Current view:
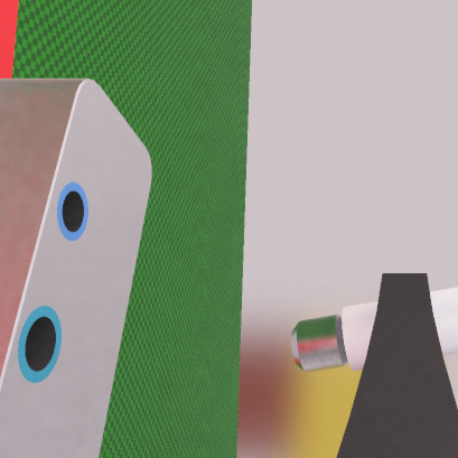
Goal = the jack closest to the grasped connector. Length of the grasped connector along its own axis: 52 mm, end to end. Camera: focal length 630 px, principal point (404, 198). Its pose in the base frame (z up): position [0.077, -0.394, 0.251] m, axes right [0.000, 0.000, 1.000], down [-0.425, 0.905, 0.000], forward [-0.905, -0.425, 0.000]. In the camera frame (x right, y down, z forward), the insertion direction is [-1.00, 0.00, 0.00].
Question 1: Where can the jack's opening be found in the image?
(41, 343)

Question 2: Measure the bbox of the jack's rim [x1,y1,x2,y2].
[24, 316, 55, 371]

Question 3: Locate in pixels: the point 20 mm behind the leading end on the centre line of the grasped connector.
(371, 334)

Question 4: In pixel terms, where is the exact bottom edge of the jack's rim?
(37, 371)

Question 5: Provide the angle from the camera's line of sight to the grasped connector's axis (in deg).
76

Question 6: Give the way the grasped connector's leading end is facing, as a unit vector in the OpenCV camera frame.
[-0.98, 0.18, 0.04]

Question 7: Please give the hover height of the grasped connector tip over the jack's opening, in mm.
67.2

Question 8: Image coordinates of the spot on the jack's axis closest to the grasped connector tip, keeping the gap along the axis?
(297, 343)

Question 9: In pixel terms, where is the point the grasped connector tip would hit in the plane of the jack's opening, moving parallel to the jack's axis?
(38, 347)

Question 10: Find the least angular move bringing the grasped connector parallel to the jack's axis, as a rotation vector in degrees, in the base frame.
[-8, -7, 0]

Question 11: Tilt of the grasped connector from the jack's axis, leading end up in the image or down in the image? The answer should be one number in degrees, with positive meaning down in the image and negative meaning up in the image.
9

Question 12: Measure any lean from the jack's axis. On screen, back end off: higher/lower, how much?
Higher, 9°

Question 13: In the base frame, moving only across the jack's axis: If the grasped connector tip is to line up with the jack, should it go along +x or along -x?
-x

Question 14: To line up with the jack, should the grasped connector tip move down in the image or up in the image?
Up

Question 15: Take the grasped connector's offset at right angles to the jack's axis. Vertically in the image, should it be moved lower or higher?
Higher

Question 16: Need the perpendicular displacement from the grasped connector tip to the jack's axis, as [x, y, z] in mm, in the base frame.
[-0.9, -1.2, 0.0]

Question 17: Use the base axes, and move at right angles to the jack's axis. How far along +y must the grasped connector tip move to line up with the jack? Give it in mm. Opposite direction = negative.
-1.2

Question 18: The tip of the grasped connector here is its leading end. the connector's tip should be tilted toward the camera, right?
yes

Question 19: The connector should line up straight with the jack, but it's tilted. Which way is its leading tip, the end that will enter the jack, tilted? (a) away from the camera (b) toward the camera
a
